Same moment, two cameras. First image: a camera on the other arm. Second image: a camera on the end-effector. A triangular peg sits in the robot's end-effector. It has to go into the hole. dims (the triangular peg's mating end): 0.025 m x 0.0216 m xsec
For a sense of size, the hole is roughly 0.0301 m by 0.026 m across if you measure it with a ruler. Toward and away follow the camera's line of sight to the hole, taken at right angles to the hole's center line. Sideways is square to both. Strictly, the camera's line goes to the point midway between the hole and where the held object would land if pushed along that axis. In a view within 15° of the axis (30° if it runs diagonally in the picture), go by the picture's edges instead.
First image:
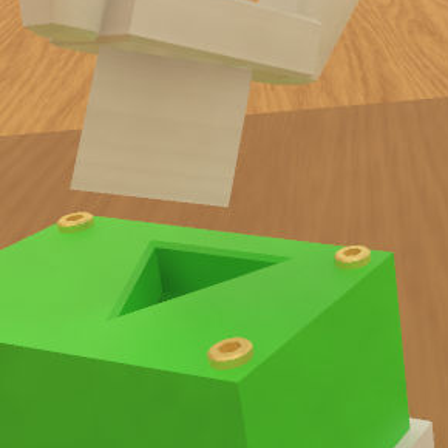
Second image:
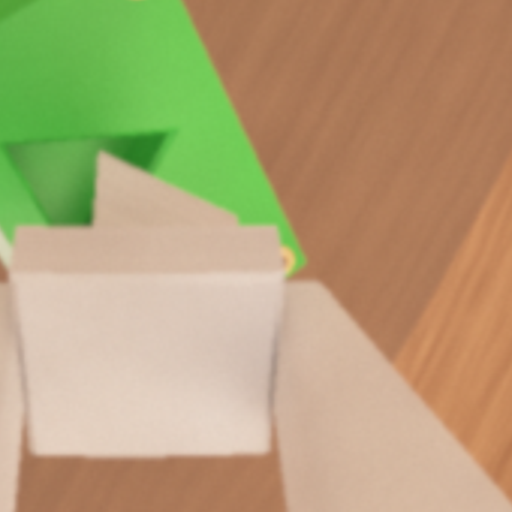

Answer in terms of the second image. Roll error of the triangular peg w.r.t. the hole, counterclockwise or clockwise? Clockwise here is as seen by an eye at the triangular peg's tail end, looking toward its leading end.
Clockwise
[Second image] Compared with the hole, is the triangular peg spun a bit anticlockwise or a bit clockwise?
clockwise
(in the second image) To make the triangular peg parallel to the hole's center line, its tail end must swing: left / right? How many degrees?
25° right
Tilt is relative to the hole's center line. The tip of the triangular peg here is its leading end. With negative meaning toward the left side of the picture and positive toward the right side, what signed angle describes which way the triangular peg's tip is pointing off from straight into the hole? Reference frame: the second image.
+25°
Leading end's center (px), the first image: (155, 197)
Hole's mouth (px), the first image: (186, 270)
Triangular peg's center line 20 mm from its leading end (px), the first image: (176, 89)
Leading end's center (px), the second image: (146, 216)
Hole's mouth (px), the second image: (90, 188)
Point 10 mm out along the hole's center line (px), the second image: (112, 210)
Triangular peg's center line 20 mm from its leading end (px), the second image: (147, 297)
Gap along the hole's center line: 16.0 mm
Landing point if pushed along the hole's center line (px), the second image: (108, 181)
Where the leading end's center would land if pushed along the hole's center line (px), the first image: (169, 278)
